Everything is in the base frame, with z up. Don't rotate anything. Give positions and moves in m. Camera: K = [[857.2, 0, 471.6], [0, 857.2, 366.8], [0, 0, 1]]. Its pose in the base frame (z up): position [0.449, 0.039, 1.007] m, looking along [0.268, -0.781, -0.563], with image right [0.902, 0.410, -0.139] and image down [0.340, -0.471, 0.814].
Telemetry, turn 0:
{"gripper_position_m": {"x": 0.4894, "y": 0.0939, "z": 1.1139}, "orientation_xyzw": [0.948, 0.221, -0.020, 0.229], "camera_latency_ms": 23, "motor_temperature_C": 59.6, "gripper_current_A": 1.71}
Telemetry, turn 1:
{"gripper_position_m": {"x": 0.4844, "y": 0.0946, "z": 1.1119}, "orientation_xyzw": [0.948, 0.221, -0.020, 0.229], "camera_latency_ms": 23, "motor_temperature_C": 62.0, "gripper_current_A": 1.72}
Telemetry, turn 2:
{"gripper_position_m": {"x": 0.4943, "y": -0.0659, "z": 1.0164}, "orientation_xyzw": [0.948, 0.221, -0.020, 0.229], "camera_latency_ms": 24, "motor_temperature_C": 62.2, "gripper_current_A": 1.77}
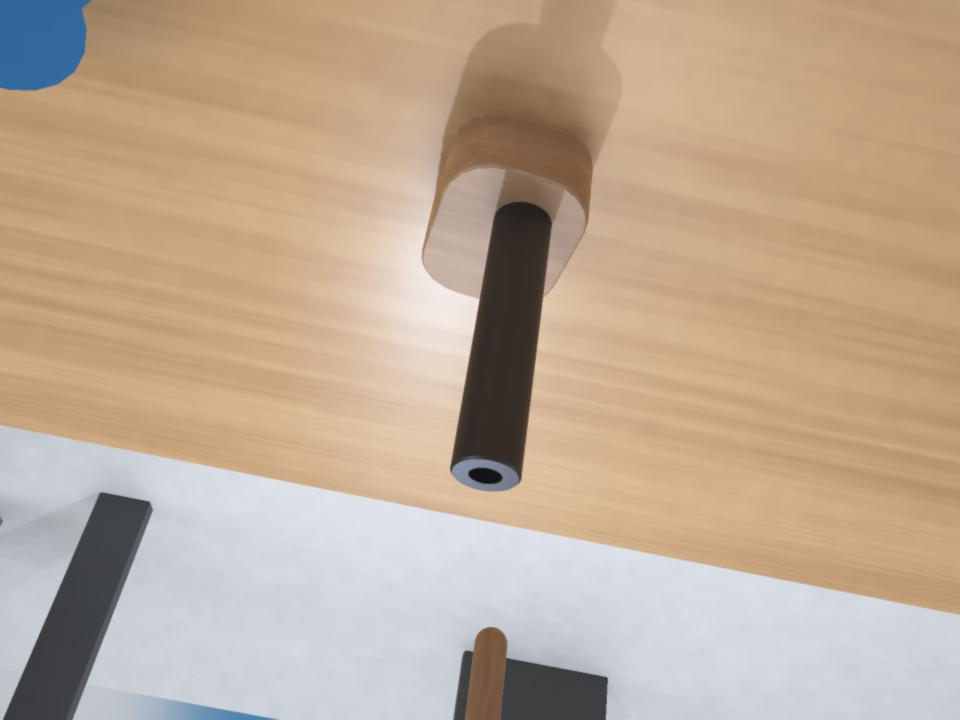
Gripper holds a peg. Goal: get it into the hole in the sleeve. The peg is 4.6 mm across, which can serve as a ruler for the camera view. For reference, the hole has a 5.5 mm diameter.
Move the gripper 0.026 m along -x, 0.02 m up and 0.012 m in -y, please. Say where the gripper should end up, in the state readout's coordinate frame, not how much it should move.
{"x": 0.4683, "y": -0.0779, "z": 1.0364}
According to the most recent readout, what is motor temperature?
62.2 C
